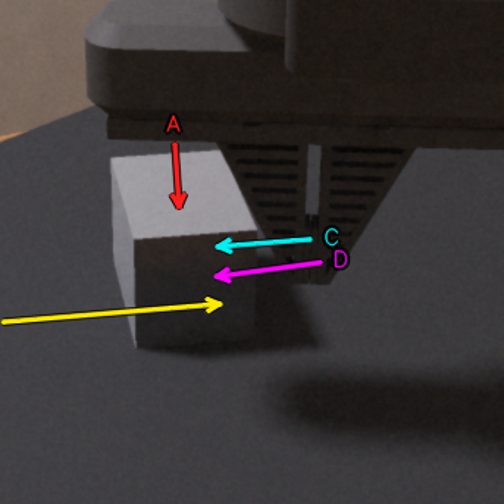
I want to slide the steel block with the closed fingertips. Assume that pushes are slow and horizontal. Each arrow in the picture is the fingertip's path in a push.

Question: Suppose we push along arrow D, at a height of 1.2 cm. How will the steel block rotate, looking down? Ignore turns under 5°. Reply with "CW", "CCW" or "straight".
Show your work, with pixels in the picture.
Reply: The push goes from (320, 262) to (216, 276).
In the picture, it goes mostly left.
The center of mass is at (180, 245). Projected to the push's height, it's at (180, 264).
The push's line passes below the center of mass.
Pushing left, below the center of mass, turns it clockwise.
Answer: CW
